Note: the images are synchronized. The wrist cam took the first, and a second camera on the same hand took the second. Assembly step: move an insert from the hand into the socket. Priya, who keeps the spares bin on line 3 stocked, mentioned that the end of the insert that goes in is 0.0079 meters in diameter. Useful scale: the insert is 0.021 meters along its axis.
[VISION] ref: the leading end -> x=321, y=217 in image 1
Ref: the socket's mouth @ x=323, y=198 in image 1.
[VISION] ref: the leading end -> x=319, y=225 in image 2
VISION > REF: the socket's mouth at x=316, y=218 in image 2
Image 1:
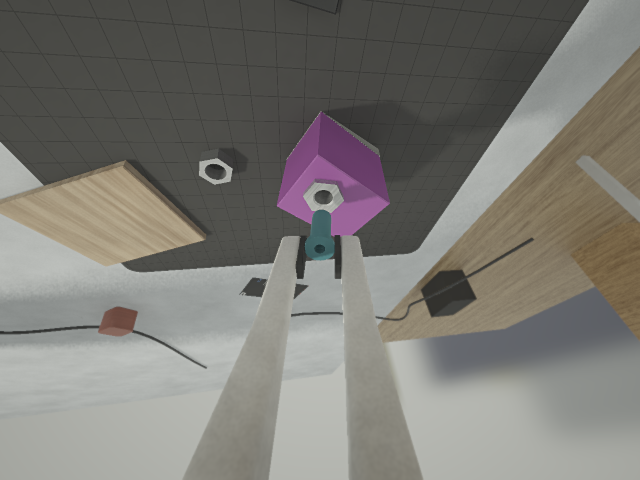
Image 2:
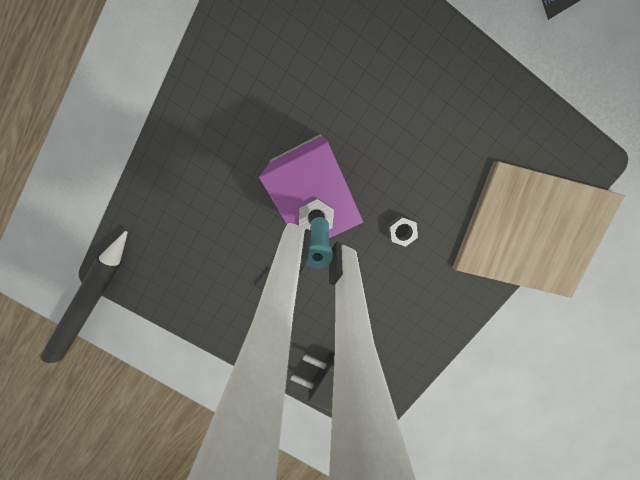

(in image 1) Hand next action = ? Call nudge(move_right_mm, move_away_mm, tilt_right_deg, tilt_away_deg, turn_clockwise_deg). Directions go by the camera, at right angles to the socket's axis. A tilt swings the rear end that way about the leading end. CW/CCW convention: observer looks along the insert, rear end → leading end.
nudge(0.4, -1.3, 1, 12, 0)
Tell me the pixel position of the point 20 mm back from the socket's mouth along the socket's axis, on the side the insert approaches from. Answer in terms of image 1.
x=322, y=230
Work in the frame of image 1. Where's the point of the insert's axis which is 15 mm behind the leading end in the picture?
x=320, y=238
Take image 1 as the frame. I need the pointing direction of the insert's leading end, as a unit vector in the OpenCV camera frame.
[0.02, -0.58, 0.81]
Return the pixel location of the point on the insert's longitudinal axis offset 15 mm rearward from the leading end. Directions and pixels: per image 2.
x=318, y=246
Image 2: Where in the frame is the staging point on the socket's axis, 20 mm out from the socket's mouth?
x=318, y=235
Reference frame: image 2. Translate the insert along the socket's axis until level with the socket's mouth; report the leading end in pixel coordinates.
x=318, y=216
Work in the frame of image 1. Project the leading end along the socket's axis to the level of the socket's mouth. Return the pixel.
x=322, y=200
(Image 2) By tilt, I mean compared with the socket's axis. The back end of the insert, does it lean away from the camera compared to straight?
Yes
